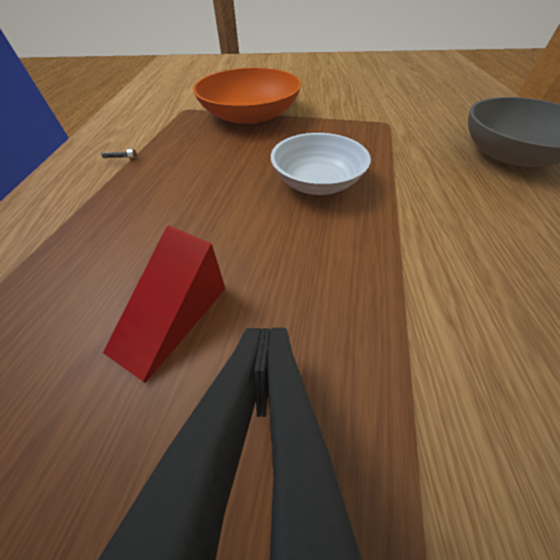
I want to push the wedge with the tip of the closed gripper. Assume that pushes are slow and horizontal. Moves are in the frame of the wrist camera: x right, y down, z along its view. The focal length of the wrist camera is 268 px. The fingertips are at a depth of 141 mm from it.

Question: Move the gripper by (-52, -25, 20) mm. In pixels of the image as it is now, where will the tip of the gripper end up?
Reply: (182, 297)

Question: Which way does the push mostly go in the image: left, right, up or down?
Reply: left

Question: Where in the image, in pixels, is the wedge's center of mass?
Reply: (174, 293)

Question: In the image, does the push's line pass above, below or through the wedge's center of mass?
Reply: Through it

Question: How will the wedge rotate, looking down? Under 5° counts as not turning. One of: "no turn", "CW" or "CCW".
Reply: no turn

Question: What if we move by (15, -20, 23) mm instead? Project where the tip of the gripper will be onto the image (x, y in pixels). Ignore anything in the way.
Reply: (292, 305)

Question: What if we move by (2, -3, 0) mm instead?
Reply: (270, 340)
